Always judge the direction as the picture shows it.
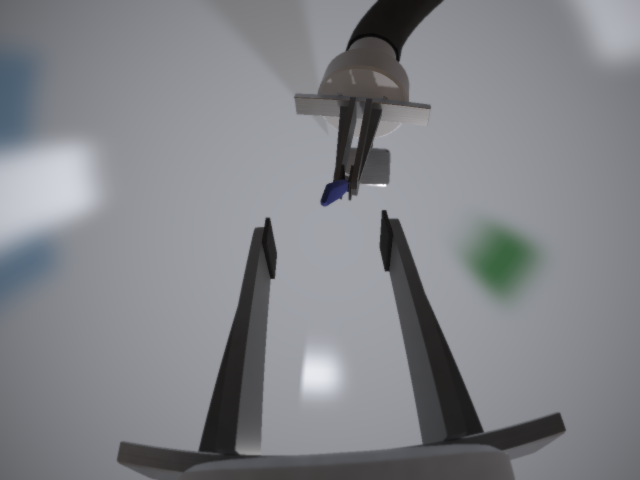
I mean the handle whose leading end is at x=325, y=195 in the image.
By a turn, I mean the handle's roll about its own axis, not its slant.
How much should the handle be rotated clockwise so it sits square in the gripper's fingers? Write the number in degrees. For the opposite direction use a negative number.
-15
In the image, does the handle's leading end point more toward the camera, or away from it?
Toward
